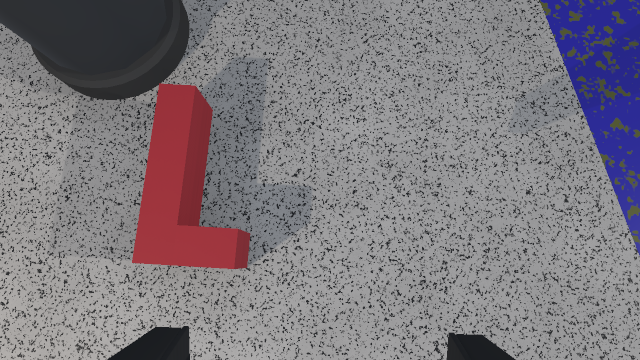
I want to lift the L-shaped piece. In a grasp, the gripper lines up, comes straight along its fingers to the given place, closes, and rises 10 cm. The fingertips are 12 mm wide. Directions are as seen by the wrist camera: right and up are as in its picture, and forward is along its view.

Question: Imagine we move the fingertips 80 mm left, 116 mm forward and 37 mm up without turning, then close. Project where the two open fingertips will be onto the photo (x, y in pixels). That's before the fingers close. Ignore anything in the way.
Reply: [114, 191] and [233, 194]

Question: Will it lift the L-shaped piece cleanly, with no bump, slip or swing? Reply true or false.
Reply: true

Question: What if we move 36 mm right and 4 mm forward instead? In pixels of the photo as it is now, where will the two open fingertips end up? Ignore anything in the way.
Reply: [330, 341] and [577, 347]

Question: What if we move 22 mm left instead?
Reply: [102, 347] and [359, 353]
